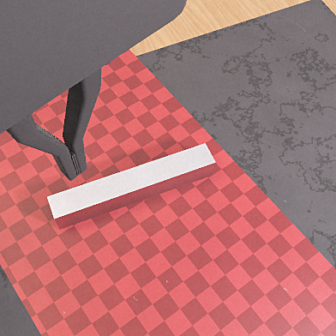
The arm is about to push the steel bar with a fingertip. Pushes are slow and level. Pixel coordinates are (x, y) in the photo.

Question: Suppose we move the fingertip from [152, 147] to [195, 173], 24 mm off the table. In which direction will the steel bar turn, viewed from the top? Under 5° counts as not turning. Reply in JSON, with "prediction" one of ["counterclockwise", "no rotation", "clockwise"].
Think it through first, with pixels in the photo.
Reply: In the photo, it goes mostly right.
The center of mass is at [133, 185].
The push's line passes above the center of mass.
Pushing right, above the center of mass, turns it clockwise.
Answer: {"prediction": "clockwise"}
